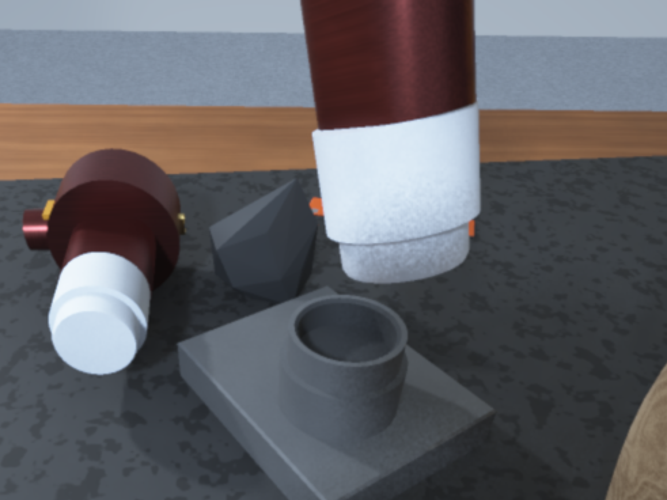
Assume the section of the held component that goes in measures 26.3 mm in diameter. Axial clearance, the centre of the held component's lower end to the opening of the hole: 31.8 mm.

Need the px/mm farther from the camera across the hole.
2.2

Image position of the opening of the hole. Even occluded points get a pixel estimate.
[347, 328]

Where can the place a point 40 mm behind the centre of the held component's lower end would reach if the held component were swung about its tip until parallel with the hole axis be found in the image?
[450, 50]

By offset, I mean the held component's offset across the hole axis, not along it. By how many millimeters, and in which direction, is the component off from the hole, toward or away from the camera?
17 mm toward the camera

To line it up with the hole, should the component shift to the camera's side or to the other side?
the other side

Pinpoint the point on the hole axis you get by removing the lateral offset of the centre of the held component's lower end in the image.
[364, 220]

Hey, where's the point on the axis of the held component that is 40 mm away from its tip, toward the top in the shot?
[386, 49]

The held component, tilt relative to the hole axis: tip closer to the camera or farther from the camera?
closer

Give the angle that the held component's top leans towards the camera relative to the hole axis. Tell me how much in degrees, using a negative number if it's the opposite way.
-12

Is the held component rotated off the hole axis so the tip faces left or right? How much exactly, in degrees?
right, 16°

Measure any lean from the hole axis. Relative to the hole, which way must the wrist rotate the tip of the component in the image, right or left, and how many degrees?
Left, 16 degrees

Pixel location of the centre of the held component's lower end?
[404, 262]

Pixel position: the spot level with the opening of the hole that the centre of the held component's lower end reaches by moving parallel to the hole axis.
[380, 373]
